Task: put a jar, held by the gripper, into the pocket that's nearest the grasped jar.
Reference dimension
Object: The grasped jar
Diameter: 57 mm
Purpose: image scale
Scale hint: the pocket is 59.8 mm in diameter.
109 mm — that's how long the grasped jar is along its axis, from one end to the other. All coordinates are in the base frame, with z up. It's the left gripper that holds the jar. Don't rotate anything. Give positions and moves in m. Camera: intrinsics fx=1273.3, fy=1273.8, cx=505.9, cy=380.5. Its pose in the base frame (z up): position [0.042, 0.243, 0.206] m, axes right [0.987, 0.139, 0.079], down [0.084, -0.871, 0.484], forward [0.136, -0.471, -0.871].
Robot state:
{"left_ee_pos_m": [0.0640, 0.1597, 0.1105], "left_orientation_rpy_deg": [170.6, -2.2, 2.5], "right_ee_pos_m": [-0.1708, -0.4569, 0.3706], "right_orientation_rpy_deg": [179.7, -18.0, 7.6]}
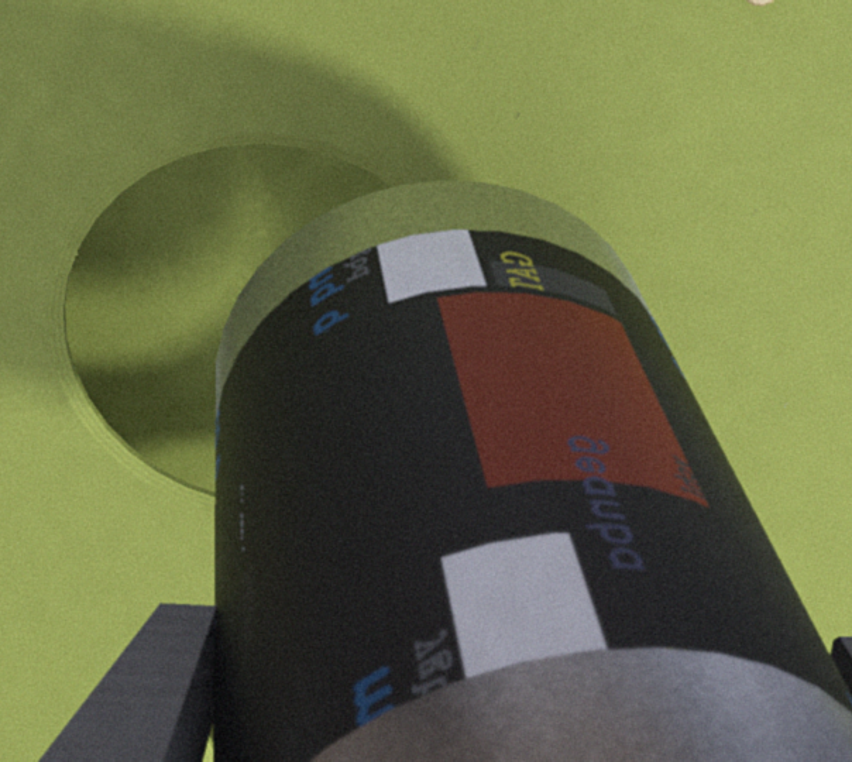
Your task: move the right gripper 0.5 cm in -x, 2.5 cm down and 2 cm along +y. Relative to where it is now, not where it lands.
[-0.0050, 0.0200, -0.0250]
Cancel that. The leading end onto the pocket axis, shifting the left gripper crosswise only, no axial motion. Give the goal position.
[0.0413, 0.1511, 0.1105]
